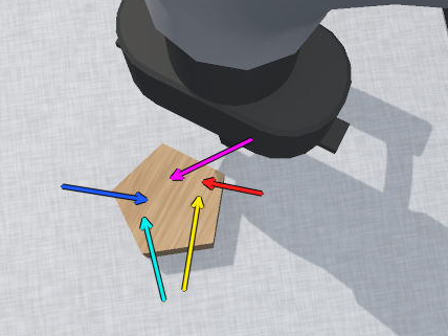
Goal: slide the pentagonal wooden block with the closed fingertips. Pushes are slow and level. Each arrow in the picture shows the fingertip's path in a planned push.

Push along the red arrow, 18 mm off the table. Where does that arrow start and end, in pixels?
From (261, 193) to (204, 182)

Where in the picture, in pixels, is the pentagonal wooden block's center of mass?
(172, 204)

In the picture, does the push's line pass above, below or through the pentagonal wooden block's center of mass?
Above it

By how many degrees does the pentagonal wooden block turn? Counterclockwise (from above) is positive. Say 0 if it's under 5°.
16
